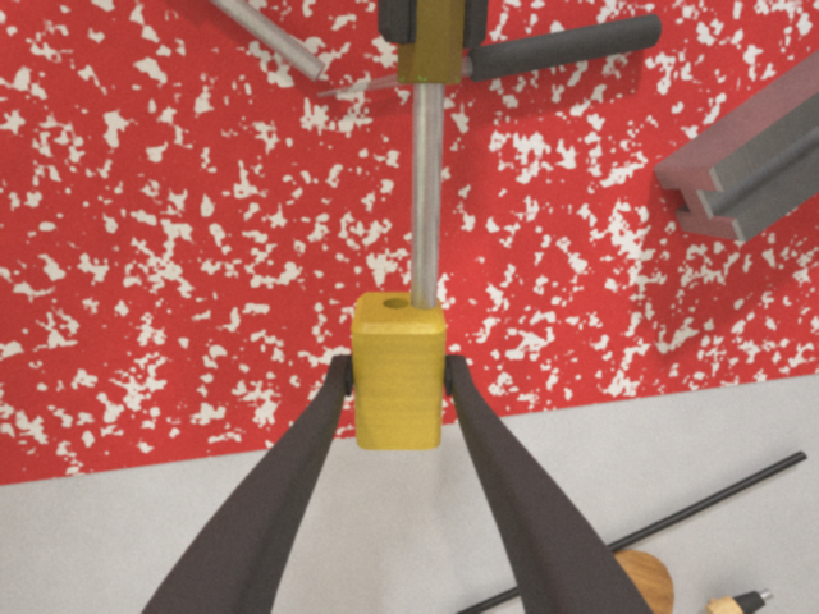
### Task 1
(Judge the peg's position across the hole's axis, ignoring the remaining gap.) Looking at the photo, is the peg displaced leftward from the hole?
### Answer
No
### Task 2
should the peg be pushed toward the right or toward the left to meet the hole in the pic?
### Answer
toward the left
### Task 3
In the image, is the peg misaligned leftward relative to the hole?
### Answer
No
